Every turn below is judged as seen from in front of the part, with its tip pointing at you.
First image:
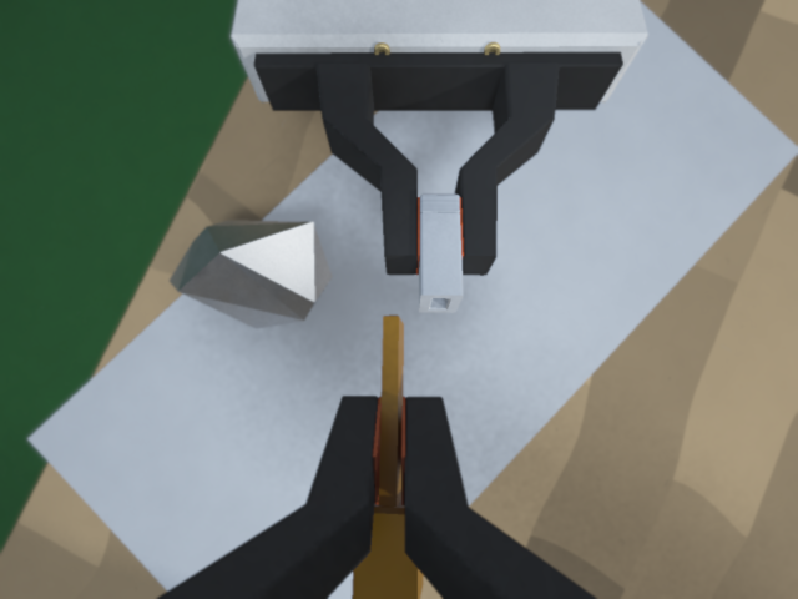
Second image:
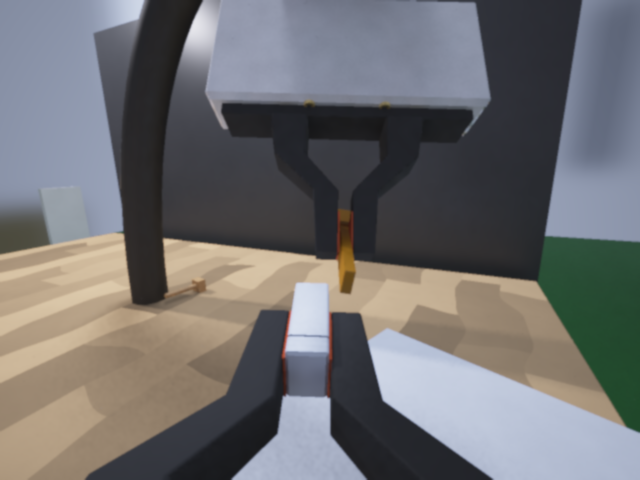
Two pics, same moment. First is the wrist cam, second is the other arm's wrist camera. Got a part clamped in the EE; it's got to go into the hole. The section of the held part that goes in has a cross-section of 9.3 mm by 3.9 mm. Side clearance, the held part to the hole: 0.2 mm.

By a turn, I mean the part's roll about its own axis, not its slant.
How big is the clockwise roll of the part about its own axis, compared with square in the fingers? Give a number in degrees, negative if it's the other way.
7
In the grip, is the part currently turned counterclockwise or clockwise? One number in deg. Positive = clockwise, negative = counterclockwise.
7
